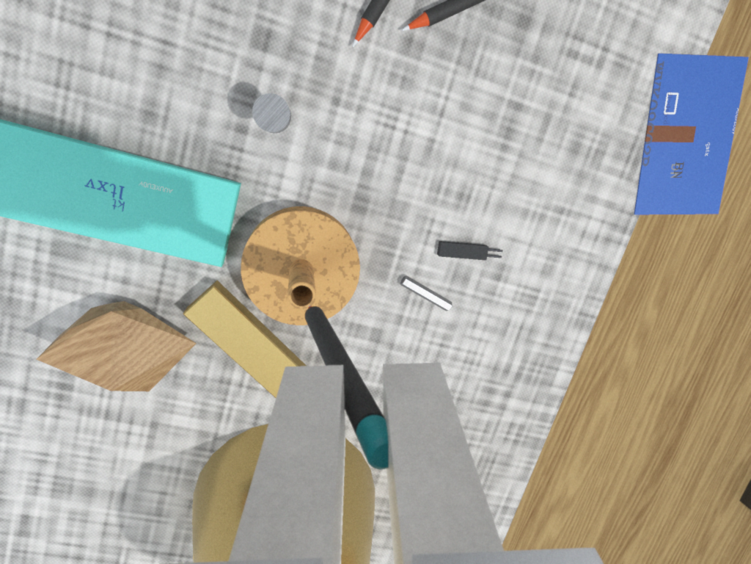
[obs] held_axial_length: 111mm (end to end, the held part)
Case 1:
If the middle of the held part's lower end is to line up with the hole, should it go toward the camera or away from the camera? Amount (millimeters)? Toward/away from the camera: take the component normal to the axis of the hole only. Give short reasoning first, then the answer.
Leading end at [309, 306], hole at [301, 295]
Gap along the axis ≈ 10.8 mm
Pushed straight in, it lands at [309, 298]
Its miss has a component of 2.9 px away from the camera
Scale that way ≈ 2.25 px/mm
Offset = 2.9 / 2.25 = 1.3 mm
Final answer: Toward, 1.3 mm
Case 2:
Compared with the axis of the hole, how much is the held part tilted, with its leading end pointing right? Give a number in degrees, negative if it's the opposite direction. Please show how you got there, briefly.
Leading end at [309, 306]
50 mm back along its center line: [331, 349]
If it were straight, that would be at [312, 356]
The difference has a component of 18.7 px right
At about 3.21 px/mm, that's 18.7 / 3.21 = 5.8 mm
Its back end leans asin(5.8 / 50) = 7° that way, so its leading end points left
Final answer: -7
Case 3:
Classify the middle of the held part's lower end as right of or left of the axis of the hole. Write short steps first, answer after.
Leading end at [309, 306], hole at [301, 295]
Gap along the axis ≈ 10.8 mm
Pushed straight in, it lands at [309, 298]
Its miss has a component of 7.0 px right
Scale that way ≈ 2.37 px/mm
Offset = 7.0 / 2.37 = 3.0 mm
Final answer: Right
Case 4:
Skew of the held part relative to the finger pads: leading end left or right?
Left
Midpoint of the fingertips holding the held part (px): [363, 399]
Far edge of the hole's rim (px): [302, 306]
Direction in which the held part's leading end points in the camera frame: [-0.26, -0.22, 0.94]
